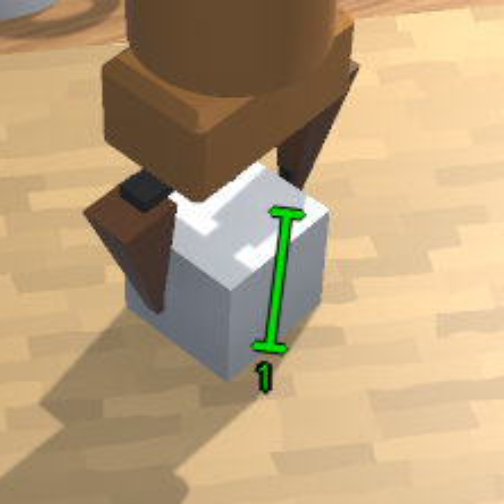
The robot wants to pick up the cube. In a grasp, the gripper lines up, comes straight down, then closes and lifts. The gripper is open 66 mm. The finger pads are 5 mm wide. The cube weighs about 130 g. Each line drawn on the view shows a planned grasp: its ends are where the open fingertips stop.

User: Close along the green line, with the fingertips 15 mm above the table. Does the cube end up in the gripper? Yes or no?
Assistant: No
